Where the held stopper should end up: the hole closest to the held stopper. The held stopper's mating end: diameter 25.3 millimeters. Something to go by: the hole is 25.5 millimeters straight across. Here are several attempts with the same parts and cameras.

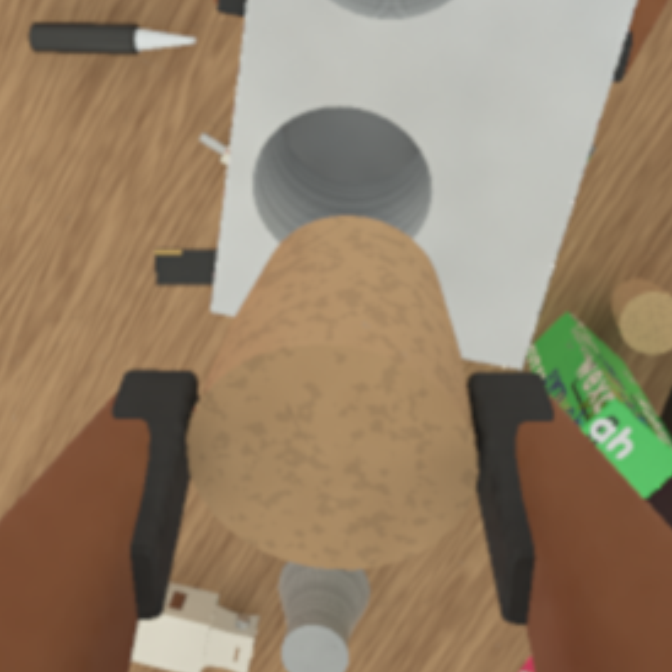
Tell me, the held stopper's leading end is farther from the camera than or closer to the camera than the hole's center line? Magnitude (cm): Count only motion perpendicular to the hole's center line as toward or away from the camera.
Farther, 0.22 cm
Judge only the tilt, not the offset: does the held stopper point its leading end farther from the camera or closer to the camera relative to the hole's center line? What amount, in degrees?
0 degrees
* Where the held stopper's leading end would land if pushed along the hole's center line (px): x=361, y=207

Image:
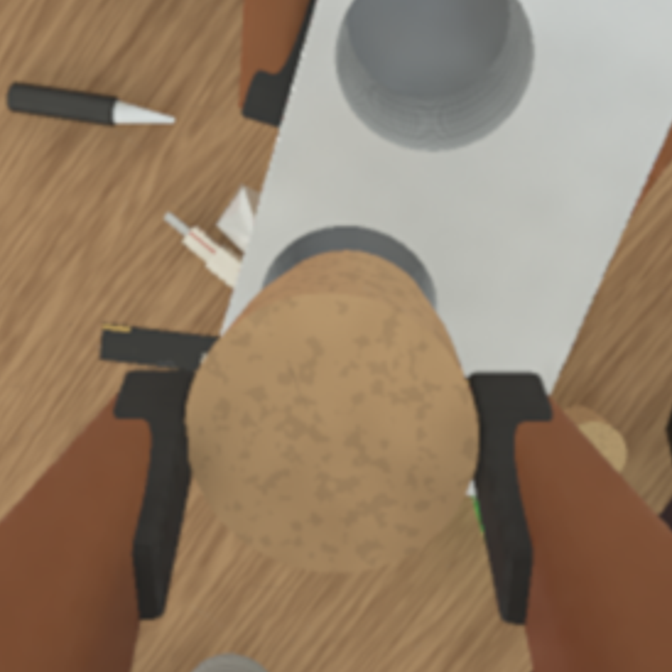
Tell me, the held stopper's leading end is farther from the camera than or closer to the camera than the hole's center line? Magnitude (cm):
Closer, 0.59 cm
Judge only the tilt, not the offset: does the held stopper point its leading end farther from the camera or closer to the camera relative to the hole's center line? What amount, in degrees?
Farther, 11 degrees
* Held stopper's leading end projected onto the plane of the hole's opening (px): x=354, y=270

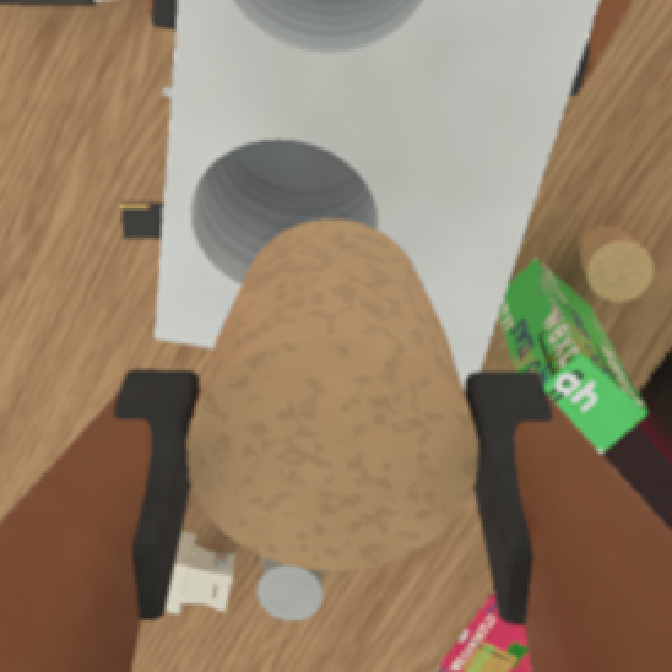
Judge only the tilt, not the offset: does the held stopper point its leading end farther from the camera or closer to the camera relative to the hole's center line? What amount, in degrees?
Farther, 8 degrees
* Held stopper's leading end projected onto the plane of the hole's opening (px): x=338, y=227
